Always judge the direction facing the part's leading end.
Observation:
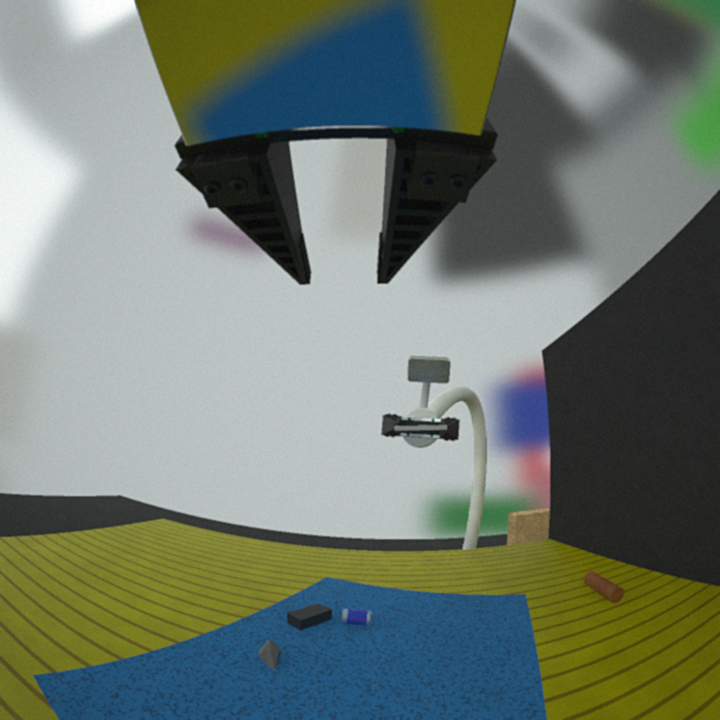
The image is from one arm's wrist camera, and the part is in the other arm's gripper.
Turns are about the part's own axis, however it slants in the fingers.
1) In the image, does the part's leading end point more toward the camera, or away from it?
Toward
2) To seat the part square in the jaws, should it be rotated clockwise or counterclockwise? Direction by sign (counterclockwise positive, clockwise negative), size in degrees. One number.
-5
